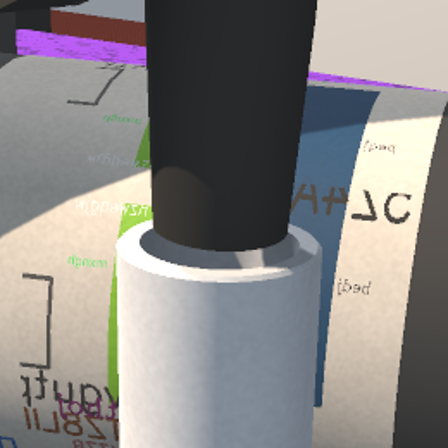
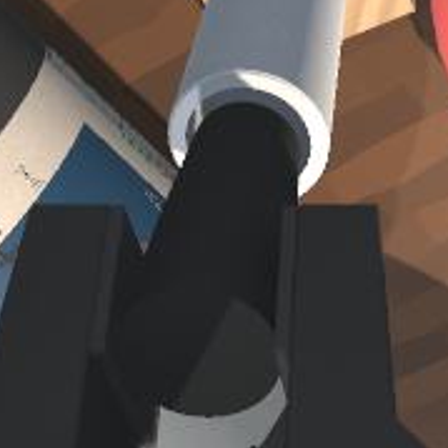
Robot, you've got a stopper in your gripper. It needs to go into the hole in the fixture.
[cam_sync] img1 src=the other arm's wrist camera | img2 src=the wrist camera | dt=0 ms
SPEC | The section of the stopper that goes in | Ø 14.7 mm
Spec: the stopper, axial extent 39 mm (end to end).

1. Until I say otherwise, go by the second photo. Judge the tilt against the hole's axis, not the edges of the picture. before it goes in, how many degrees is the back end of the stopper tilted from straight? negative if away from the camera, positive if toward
+3°

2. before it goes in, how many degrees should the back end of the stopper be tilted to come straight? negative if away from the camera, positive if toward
-3°
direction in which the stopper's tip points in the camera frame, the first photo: [-0.07, 0.87, 0.50]
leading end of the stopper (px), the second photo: (247, 149)
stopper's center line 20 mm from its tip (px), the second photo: (225, 243)
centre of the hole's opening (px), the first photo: (219, 242)
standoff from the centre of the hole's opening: 2 mm
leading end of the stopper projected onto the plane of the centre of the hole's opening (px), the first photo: (220, 242)
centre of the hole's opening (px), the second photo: (248, 143)
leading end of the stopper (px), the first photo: (220, 227)
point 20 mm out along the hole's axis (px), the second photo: (227, 242)

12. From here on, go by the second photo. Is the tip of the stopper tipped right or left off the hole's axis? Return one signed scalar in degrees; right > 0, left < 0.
1

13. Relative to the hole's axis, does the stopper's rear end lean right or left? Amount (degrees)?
left, 1 degree
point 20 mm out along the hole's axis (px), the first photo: (224, 20)
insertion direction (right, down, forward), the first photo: [-0.04, 0.88, 0.47]
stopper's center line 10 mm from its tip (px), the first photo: (225, 120)

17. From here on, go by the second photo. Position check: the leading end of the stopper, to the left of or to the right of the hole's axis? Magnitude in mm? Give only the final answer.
0 mm
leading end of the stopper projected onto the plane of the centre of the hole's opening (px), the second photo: (248, 142)

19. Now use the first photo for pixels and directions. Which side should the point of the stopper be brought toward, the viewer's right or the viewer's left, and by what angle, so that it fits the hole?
The viewer's right, 2°

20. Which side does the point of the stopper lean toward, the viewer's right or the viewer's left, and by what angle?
The viewer's left, 2°
